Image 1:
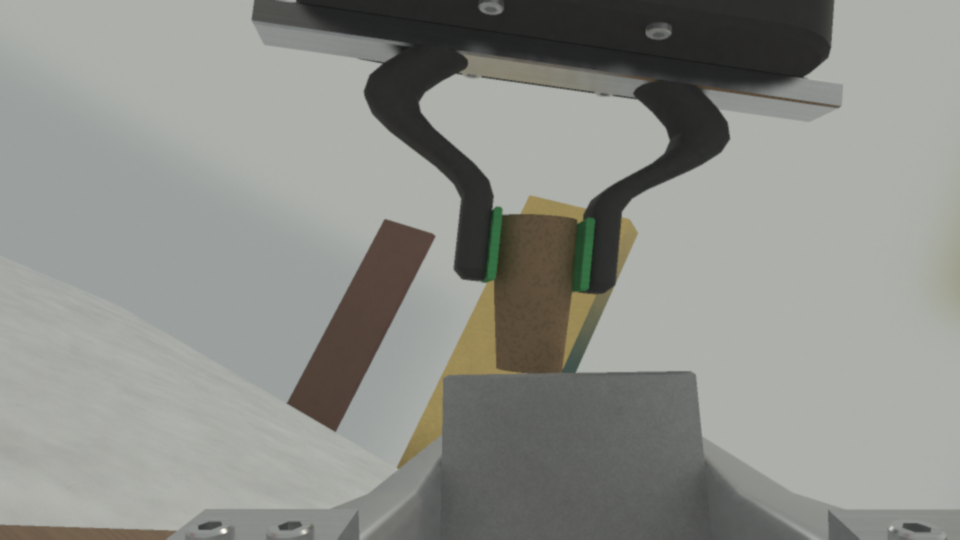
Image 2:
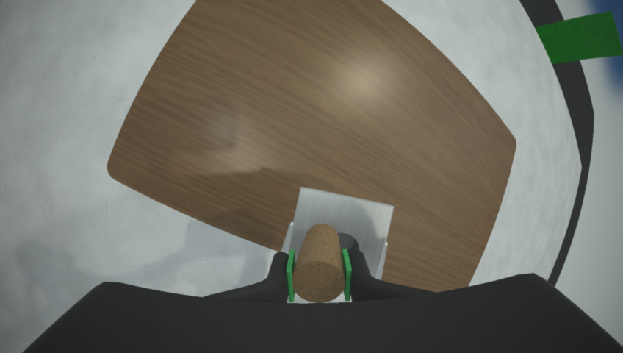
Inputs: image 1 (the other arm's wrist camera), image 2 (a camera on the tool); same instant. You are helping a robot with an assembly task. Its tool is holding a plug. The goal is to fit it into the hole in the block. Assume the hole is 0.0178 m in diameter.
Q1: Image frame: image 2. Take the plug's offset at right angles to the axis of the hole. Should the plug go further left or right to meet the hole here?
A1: right
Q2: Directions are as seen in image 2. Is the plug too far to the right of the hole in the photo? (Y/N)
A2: N
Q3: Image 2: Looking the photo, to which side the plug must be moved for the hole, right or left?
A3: Right
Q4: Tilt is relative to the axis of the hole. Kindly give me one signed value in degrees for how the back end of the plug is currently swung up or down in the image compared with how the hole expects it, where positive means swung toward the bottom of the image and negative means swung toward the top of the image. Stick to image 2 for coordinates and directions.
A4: +17.3°
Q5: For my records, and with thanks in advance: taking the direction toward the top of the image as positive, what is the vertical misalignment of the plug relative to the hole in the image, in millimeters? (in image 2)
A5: +7.4 mm
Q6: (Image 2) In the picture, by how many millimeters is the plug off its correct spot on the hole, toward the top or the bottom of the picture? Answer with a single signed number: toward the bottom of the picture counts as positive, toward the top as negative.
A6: -7.4 mm
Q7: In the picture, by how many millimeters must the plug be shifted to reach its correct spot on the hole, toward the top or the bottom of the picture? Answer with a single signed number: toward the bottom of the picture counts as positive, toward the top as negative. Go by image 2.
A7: +7.4 mm
